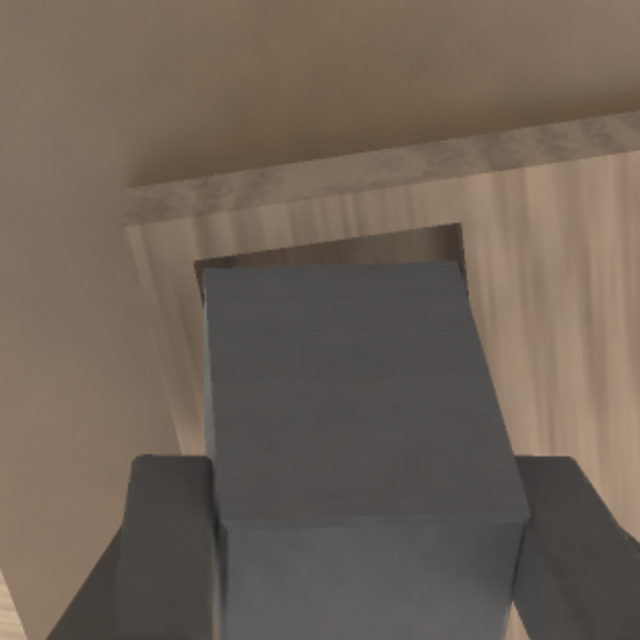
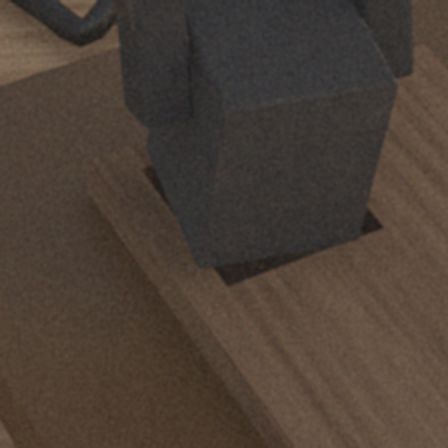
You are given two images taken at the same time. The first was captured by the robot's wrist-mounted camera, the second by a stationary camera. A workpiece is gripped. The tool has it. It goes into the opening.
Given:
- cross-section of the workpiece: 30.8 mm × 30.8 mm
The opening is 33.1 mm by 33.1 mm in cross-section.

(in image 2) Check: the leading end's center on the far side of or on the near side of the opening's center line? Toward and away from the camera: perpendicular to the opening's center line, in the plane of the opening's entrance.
near side
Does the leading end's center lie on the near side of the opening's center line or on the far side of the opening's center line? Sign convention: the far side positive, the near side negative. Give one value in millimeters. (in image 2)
-1.3
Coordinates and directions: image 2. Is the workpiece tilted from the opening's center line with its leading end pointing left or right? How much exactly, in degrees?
left, 3.5 degrees
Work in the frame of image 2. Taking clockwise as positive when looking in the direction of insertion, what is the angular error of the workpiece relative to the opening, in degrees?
10.0°
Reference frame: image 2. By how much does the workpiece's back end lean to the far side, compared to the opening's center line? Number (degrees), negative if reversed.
-1.6
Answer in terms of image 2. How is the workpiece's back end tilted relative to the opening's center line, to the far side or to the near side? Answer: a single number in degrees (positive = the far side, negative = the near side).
-1.6
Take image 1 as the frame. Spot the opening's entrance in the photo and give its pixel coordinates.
(342, 344)
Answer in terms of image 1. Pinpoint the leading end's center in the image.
(324, 354)
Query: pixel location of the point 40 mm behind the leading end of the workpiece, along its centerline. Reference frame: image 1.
(365, 613)
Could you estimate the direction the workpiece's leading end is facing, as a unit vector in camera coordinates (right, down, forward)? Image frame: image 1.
[-0.02, -0.60, 0.80]
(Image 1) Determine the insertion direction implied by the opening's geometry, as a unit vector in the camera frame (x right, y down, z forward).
[0.03, -0.56, 0.83]
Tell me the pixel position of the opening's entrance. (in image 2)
(261, 198)
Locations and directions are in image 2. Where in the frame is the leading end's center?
(250, 196)
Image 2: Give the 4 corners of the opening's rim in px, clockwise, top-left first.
(140, 169), (293, 115), (384, 228), (227, 286)
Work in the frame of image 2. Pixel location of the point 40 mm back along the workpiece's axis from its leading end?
(281, 35)
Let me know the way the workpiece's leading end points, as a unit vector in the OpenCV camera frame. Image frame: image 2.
[-0.08, 0.61, 0.79]
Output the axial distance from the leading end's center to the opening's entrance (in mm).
1.5 mm
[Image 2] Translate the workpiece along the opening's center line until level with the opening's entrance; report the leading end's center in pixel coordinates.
(249, 202)
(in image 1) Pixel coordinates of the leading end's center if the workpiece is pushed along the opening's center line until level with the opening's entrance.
(323, 346)
